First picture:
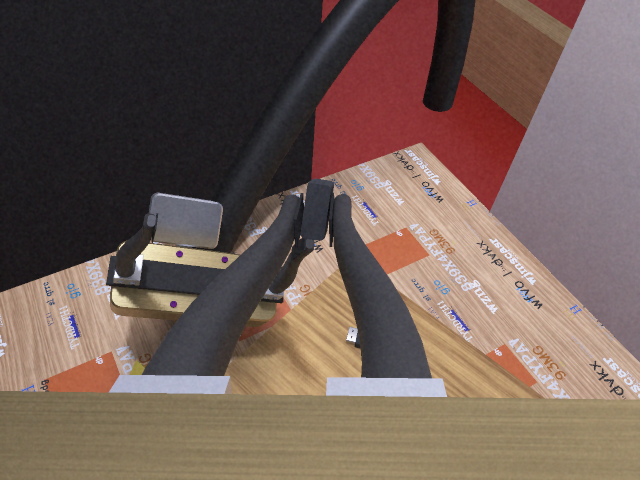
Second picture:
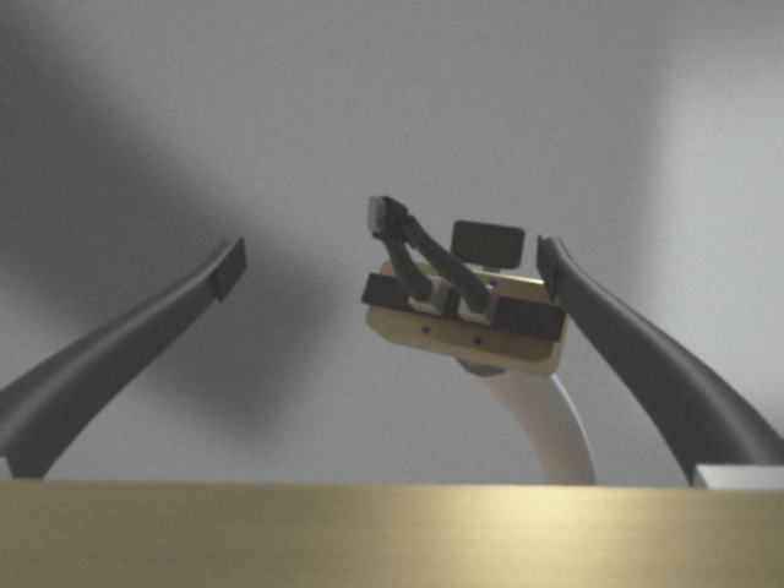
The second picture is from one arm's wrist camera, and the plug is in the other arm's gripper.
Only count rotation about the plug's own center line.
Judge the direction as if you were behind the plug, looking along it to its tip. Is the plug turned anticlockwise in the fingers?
no
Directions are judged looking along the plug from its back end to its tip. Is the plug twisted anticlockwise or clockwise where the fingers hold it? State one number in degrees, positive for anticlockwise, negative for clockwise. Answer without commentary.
-9
